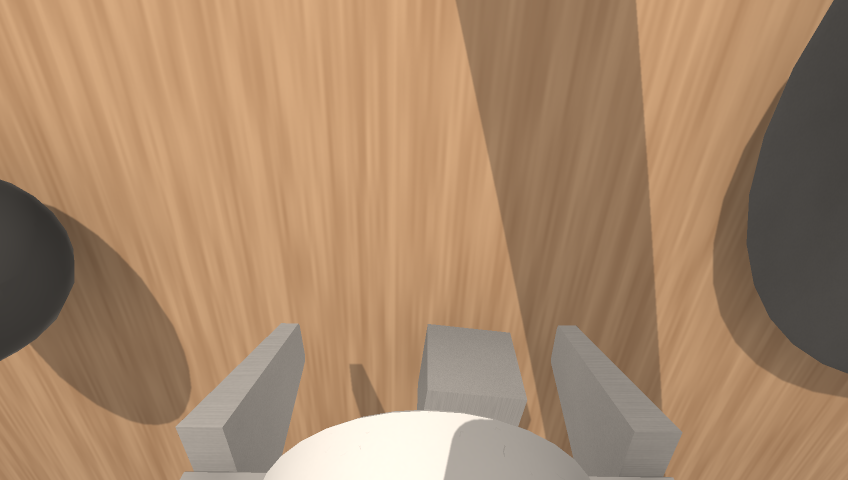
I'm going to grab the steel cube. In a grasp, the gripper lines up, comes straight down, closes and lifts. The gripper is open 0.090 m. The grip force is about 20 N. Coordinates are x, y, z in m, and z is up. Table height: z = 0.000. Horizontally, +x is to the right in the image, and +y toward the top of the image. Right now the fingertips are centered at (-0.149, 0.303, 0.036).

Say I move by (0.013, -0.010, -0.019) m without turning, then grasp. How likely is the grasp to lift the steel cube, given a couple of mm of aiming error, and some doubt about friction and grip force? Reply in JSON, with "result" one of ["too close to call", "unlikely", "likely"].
{"result": "too close to call"}
